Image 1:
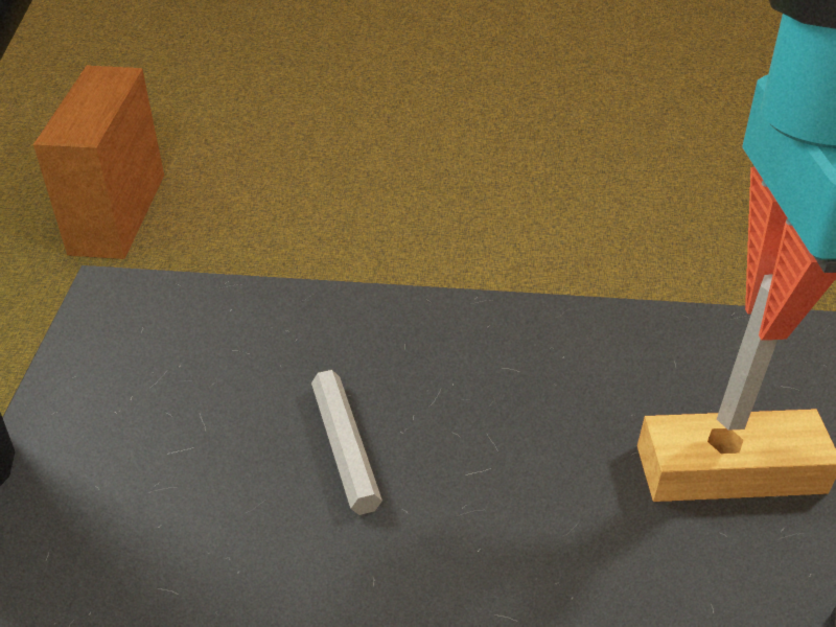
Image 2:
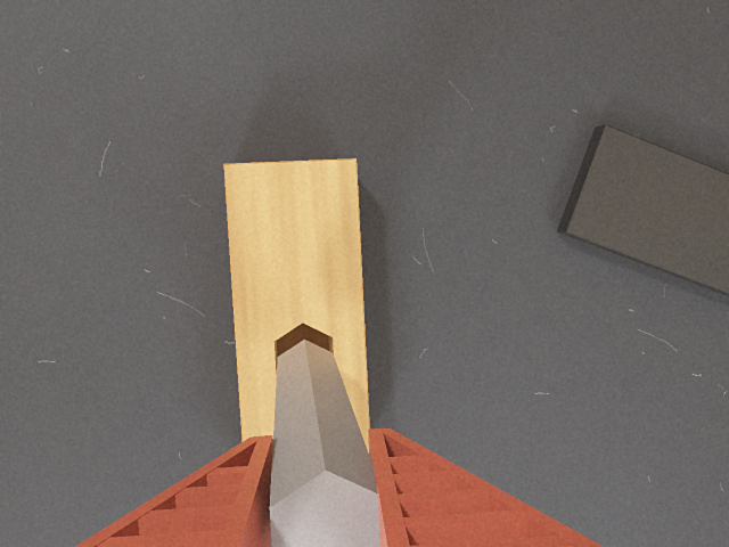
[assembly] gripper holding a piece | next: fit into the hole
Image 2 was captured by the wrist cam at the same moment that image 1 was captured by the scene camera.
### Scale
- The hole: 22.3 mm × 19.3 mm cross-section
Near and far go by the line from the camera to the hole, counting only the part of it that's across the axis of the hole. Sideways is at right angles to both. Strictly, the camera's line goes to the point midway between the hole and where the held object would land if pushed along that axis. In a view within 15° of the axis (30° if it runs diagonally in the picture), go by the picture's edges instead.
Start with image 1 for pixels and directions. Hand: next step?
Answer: It's lined up and straight, so guide it straight in.

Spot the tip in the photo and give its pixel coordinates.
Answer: (732, 418)

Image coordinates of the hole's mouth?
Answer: (725, 440)

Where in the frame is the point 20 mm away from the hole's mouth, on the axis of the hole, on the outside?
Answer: (733, 418)

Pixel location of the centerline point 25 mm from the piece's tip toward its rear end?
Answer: (742, 389)

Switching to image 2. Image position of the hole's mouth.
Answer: (304, 355)

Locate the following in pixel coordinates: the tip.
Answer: (306, 370)

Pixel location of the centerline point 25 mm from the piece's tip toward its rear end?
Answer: (309, 392)

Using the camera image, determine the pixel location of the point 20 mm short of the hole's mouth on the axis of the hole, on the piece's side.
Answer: (306, 369)

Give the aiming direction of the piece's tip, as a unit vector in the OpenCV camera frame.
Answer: [-0.12, -0.08, 0.99]

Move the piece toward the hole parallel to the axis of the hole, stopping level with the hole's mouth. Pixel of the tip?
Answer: (304, 357)

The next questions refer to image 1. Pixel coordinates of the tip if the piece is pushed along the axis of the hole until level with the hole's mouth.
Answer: (724, 440)
